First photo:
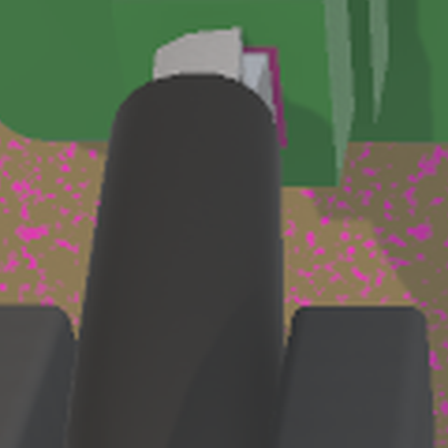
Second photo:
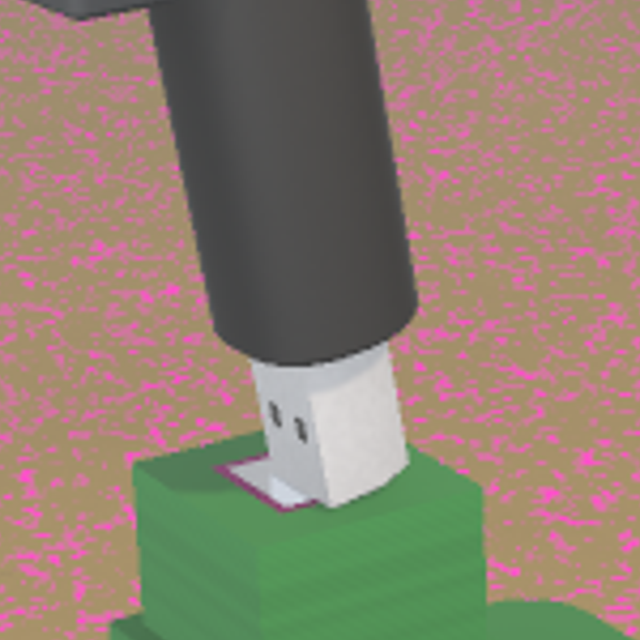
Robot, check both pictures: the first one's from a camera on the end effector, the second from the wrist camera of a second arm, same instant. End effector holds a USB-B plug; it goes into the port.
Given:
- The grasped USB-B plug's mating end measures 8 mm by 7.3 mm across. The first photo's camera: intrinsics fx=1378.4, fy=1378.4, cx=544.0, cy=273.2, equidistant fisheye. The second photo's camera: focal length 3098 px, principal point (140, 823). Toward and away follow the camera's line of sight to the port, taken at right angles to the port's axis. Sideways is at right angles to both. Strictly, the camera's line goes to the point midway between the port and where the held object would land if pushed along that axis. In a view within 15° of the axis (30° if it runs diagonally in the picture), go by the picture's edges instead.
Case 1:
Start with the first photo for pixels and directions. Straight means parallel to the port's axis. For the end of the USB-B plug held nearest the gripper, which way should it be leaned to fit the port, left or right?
left
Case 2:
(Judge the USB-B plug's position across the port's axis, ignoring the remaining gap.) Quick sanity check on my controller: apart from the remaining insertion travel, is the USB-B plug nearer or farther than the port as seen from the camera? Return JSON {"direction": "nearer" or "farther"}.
{"direction": "nearer"}
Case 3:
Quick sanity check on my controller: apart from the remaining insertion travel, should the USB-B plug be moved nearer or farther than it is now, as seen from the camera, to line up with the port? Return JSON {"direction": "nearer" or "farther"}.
{"direction": "farther"}
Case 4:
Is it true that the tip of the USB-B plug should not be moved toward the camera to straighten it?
No
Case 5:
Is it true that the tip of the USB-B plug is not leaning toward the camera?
Yes
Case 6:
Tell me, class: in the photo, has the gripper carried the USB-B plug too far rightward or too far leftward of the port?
It has carried it too far leftward.
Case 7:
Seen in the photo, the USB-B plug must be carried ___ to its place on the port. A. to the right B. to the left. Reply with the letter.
A
